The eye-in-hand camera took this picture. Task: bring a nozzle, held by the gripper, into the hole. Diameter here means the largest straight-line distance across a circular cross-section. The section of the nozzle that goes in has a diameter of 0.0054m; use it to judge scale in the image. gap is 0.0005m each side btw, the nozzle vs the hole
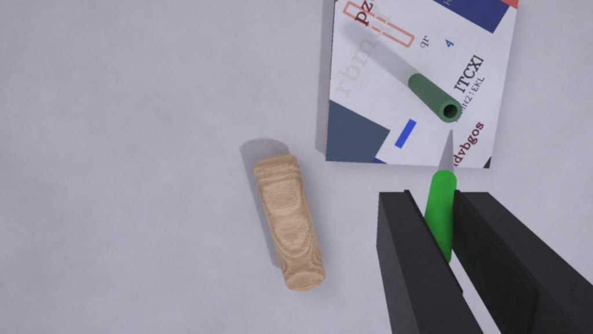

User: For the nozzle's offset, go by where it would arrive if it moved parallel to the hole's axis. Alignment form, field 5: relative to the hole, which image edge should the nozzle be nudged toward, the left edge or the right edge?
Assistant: Right edge
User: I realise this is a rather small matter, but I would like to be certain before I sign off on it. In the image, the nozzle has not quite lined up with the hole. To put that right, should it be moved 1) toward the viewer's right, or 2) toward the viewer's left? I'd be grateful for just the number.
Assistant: 1
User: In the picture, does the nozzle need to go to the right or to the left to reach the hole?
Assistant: It needs to go to the right.
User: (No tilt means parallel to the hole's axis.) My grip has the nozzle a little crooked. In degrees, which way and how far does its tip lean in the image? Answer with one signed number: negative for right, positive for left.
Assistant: -17°
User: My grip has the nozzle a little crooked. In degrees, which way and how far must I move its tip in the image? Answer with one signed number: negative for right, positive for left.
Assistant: 17°
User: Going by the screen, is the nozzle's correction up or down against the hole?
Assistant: The correction is down on the screen.
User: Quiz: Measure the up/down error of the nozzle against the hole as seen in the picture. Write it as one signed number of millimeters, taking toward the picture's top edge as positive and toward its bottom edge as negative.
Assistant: +1.4 mm
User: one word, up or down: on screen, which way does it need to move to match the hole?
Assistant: down
